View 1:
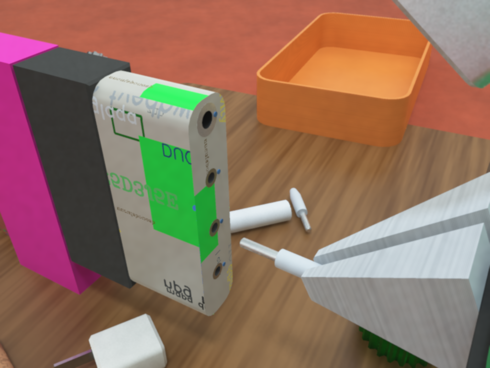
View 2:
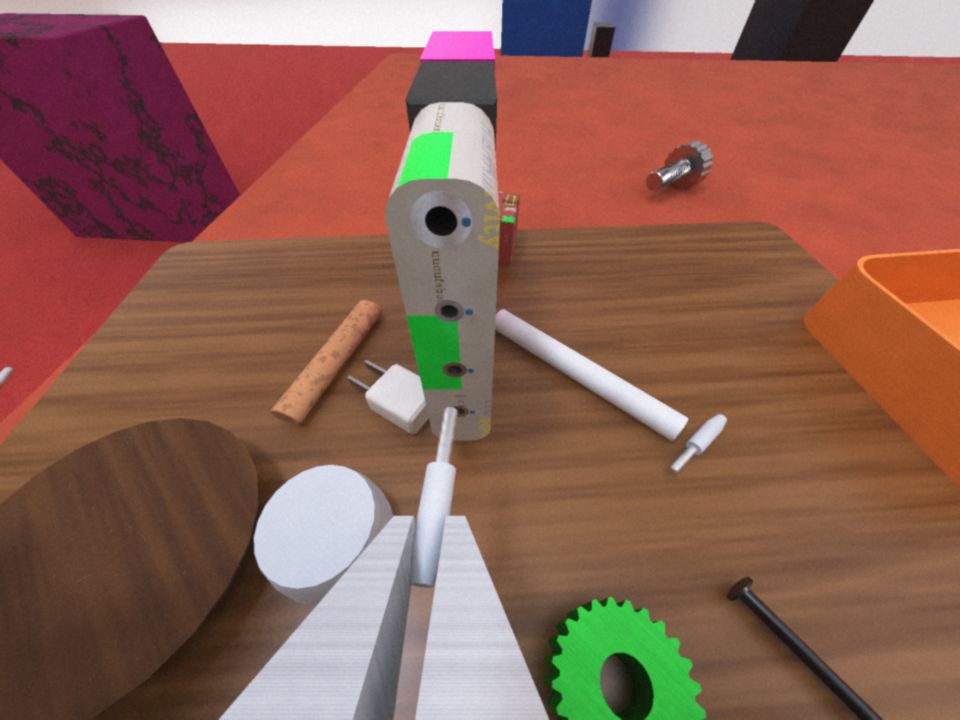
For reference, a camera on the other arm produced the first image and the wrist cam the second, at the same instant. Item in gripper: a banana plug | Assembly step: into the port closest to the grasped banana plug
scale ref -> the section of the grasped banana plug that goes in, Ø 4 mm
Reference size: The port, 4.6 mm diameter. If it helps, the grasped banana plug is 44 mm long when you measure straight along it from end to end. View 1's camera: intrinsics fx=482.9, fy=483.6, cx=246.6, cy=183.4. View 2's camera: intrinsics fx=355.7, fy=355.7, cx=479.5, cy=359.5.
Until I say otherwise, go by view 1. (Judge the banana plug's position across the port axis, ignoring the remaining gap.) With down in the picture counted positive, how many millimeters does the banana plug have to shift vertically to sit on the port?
-2 mm
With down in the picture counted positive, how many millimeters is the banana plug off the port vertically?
2 mm
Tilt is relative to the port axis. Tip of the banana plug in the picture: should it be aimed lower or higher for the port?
lower
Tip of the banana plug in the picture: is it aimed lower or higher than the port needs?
higher
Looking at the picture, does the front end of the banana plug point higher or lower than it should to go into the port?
higher
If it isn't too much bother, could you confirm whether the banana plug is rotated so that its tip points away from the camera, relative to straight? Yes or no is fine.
Yes
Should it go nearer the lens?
Yes
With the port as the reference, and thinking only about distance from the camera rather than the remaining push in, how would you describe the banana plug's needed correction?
Closer to the camera
